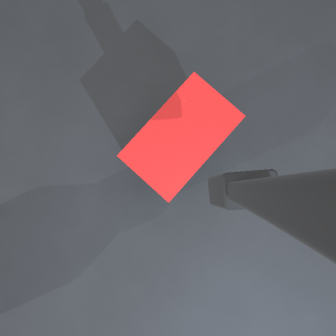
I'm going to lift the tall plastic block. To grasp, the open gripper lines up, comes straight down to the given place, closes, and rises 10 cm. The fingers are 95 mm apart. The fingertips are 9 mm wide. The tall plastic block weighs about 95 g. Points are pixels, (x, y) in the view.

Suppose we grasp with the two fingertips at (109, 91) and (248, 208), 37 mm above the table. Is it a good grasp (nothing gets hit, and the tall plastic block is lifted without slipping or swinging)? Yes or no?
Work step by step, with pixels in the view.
Way in: clear.
The fingers overlap it by 39 mm from their tips.
Width at the pads: 28 mm
Once gripped, the pads press on it head-on.
Weight: about 95 g
Center of mass: (177, 147), 1 mm horizontally from the middle of where it's gripped
The pads can hold that.
Answer: Yes
